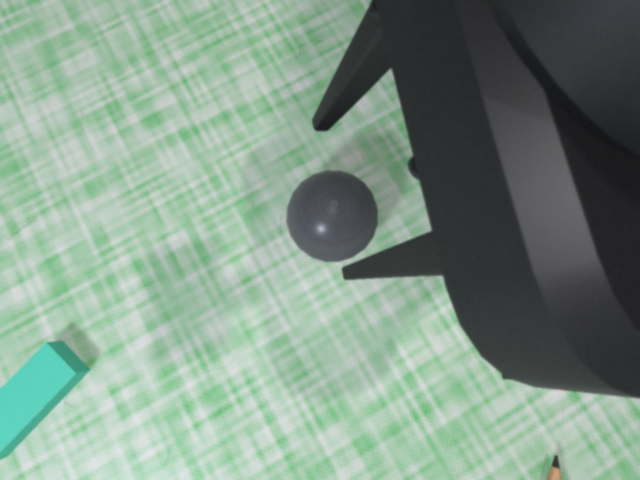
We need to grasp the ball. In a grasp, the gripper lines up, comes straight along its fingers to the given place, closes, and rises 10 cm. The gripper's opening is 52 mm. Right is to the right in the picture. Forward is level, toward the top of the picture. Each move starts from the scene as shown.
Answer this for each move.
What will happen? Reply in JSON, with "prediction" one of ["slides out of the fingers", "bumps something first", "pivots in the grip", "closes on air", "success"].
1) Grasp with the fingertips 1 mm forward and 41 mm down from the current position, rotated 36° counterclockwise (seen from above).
{"prediction": "success"}
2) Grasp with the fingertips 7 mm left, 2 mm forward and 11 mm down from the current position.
{"prediction": "closes on air"}
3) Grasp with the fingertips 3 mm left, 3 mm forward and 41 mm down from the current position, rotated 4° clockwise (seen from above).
{"prediction": "success"}
